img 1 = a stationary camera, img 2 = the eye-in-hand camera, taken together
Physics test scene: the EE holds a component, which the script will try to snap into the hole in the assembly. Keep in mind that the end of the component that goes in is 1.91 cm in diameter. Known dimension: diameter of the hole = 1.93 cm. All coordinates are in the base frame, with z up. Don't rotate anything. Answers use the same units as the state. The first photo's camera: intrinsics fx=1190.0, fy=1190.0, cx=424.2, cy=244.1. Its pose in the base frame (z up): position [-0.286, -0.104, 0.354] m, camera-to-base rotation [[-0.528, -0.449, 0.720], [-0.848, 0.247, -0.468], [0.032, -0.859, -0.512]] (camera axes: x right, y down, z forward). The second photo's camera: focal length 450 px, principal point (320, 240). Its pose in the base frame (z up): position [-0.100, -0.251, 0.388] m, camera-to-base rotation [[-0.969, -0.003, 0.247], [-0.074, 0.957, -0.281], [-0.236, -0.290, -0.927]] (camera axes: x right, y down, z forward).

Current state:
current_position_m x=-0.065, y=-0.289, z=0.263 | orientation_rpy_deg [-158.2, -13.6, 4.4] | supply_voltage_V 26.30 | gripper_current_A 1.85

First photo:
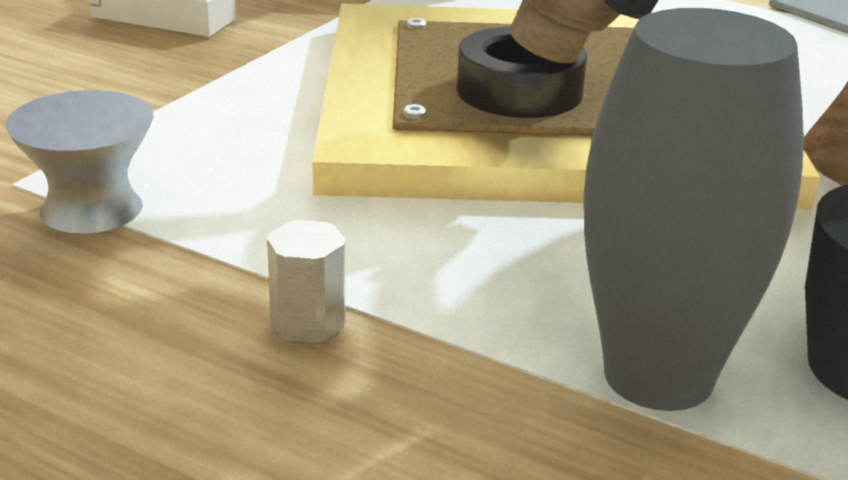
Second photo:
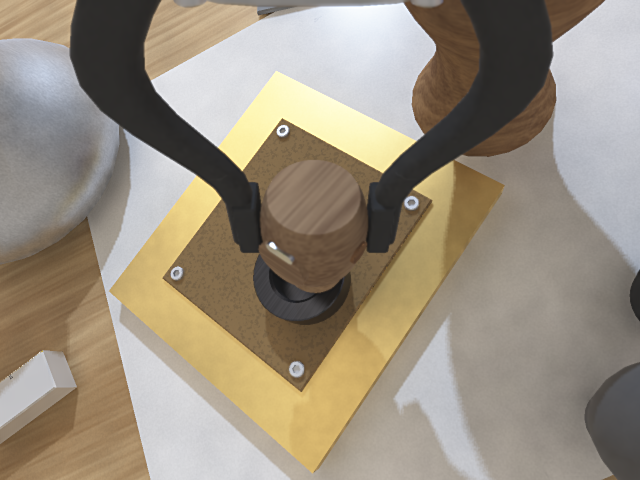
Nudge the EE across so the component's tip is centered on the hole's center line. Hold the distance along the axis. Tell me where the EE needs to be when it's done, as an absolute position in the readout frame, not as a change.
x=-0.058, y=-0.288, z=0.263
